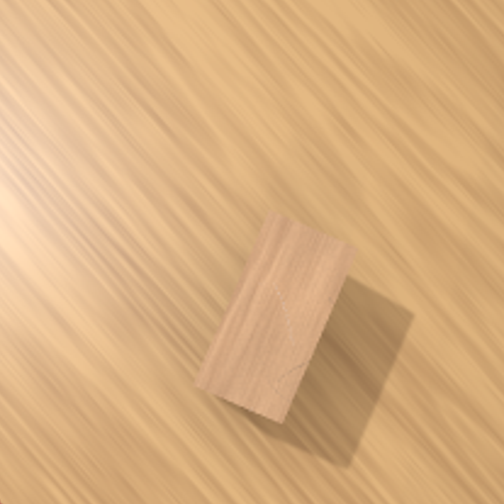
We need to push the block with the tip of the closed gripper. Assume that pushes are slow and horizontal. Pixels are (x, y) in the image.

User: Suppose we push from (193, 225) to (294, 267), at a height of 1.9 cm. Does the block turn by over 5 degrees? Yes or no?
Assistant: Yes
